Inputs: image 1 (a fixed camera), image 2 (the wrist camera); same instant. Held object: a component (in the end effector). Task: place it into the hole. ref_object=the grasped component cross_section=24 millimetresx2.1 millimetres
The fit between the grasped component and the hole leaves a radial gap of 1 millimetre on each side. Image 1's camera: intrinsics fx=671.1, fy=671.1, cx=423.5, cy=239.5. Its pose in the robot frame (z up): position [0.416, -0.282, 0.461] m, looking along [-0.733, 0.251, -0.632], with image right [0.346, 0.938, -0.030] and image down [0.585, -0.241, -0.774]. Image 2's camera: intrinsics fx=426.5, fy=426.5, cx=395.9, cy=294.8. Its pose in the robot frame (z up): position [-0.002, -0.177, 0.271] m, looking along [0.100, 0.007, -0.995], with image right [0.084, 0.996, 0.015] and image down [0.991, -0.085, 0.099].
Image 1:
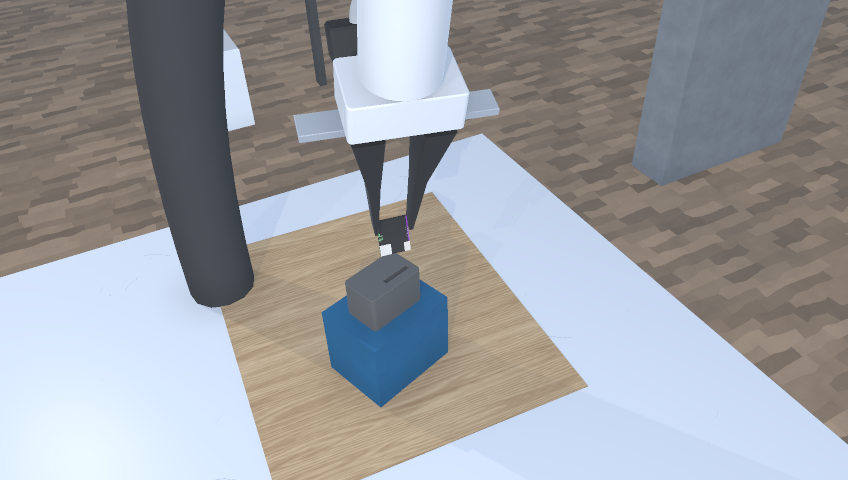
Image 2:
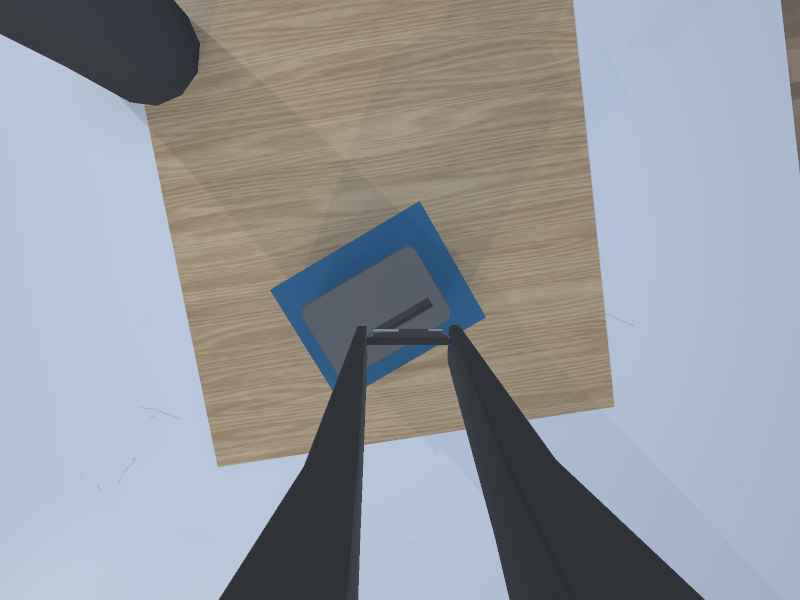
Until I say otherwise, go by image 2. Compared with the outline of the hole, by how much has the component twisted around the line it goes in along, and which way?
Clockwise, 30.3°.

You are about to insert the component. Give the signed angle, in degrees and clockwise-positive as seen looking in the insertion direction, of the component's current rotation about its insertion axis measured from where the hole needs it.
+30.3°

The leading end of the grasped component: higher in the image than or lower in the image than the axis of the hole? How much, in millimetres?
lower, 1.5 mm
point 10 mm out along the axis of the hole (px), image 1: (395, 264)
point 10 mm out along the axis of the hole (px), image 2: (404, 321)
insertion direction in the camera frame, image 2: [-0.02, -0.10, 0.99]
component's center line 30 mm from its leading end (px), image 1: (391, 220)

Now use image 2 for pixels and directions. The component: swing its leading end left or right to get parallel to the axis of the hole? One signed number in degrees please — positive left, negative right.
1.9

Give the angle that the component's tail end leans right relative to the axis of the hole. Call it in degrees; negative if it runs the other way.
-1.9
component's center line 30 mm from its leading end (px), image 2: (408, 340)

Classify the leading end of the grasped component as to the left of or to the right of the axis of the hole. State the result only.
right
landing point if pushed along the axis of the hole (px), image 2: (405, 321)
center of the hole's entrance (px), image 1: (396, 273)
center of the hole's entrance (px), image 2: (403, 317)
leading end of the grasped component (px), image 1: (395, 252)

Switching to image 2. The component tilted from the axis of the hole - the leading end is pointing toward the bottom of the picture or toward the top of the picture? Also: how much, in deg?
down, 5.9°

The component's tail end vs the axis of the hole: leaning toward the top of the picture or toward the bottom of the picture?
up
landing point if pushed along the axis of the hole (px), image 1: (397, 274)
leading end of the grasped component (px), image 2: (407, 331)
